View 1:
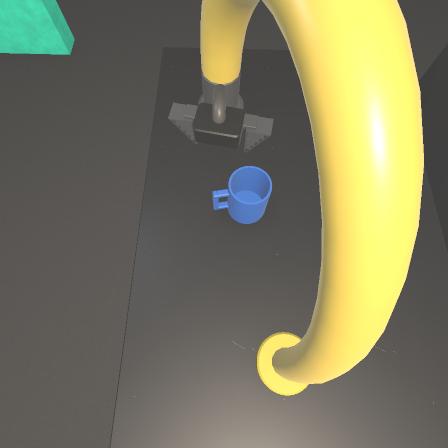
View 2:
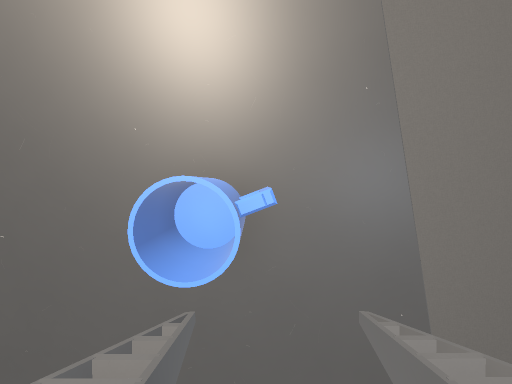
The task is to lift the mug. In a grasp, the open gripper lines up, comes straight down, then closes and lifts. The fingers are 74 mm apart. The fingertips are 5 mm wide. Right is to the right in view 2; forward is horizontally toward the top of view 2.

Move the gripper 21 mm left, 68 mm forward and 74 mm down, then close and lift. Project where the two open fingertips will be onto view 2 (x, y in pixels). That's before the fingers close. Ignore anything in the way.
(190, 172) and (290, 172)

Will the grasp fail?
Yes.

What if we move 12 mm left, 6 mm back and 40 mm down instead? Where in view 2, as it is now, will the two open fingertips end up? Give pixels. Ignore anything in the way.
(191, 291) and (312, 290)

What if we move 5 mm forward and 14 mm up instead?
(186, 323) and (374, 323)

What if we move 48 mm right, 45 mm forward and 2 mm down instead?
(301, 217) and (464, 217)

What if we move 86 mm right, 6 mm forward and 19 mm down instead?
(365, 286) and (505, 286)

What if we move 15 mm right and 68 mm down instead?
(238, 266) and (340, 265)

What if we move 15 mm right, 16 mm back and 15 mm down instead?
(232, 331) and (375, 331)

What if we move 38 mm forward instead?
(194, 234) and (360, 234)
